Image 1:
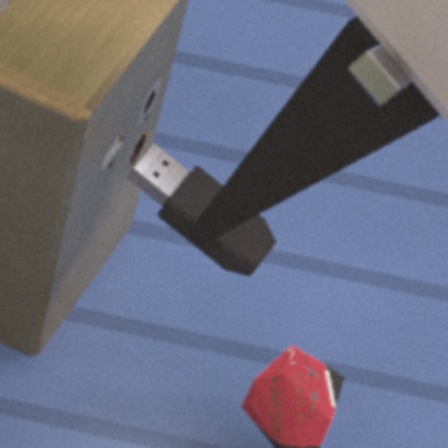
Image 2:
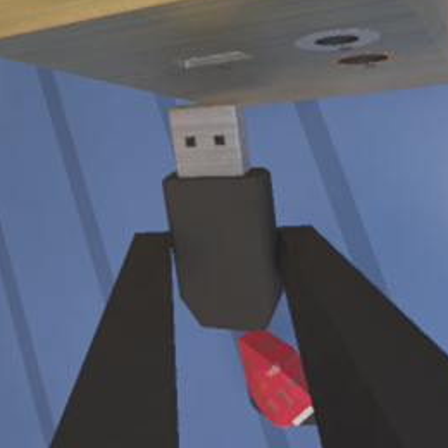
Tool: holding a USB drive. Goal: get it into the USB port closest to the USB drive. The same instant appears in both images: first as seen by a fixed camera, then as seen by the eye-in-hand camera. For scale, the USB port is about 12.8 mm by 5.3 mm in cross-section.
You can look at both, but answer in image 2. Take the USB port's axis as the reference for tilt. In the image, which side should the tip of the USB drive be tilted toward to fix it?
Right

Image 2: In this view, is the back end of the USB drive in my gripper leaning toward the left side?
No

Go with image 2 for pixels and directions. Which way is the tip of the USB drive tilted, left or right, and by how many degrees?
Left, 5 degrees

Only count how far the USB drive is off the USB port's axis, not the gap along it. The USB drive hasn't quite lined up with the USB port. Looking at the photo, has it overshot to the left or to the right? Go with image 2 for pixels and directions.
It has overshot to the left.

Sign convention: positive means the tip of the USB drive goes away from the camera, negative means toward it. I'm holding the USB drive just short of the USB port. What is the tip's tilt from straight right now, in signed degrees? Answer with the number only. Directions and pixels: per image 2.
-17

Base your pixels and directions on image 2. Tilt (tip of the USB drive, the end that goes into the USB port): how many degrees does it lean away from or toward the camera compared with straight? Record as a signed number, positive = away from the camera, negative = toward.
-17°
